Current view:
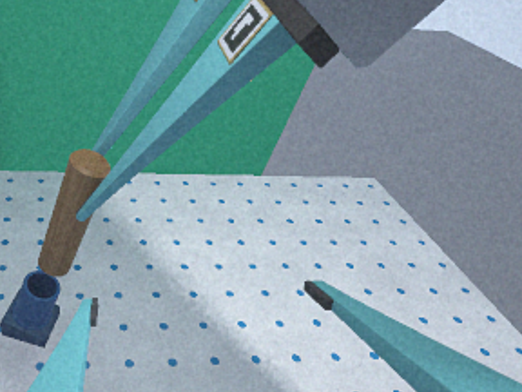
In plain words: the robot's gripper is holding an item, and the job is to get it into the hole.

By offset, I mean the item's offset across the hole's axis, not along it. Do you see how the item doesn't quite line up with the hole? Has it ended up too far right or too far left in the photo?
It's ended up too far right.

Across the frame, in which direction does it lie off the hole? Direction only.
right

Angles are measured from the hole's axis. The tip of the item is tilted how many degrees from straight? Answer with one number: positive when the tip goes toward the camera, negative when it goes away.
+3°

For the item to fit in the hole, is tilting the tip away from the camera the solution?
Yes
